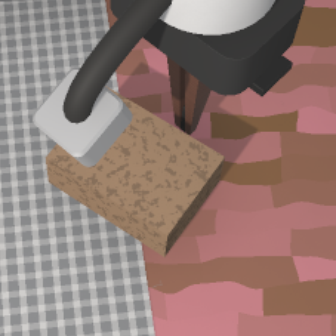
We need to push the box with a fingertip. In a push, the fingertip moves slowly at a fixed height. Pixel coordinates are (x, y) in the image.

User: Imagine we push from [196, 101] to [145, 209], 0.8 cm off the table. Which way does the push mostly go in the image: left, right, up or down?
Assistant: down

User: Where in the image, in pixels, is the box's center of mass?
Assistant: [134, 169]

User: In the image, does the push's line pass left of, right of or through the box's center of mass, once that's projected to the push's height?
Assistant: Right of it

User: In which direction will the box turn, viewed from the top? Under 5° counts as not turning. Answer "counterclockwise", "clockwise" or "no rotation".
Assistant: clockwise
